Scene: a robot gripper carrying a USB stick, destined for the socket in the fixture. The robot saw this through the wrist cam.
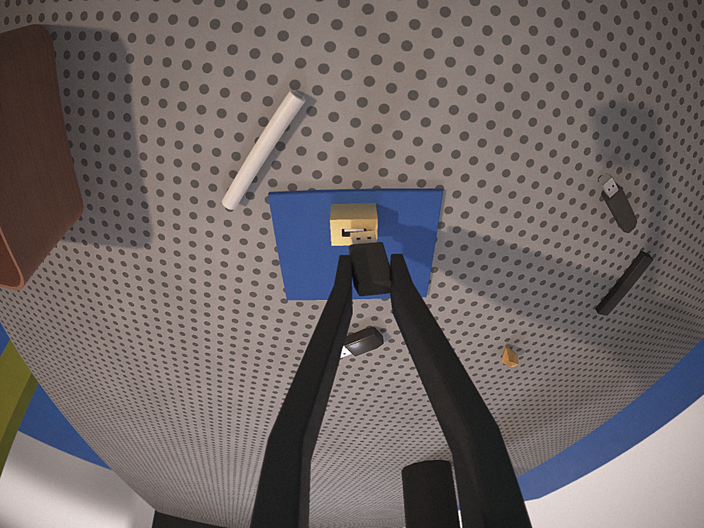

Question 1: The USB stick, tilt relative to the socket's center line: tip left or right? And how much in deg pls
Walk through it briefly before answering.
Tip at (362, 234)
30 mm back along its center line: (372, 276)
If it were straight, that would be at (364, 275)
The difference has a component of 7.2 px right
At about 2.3 px/mm, that's 7.2 / 2.3 = 3.1 mm
Its rear end leans asin(3.1 / 30) = 6° that way, so its tip points left
=> Left, 6°
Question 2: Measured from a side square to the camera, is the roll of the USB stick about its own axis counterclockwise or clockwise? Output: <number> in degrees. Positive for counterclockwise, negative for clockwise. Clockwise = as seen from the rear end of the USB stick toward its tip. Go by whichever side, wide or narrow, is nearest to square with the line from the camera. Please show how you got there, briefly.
Across its tip, its midline runs from (350, 235) to (373, 233)
Square to the camera, that would run from (350, 237) to (373, 232)
So it's rolled about 11° clockwise
=> -11
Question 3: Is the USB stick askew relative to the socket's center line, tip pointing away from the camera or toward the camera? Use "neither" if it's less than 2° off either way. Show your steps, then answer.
If it were straight, the USB stick would be seen about 36° from end-on
It's seen about 39° from end-on
Its rear end leans 39 - 36 = 3° away from the camera, so its tip points toward the camera
=> Toward
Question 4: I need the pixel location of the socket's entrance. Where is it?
(354, 232)
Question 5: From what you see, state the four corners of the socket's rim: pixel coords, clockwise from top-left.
(341, 228), (366, 228), (366, 236), (341, 236)
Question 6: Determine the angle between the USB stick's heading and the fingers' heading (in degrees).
6°
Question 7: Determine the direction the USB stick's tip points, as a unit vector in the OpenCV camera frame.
[-0.12, -0.66, 0.74]
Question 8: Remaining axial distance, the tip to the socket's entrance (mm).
2.0 mm
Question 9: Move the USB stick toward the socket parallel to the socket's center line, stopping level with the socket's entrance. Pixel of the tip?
(361, 232)
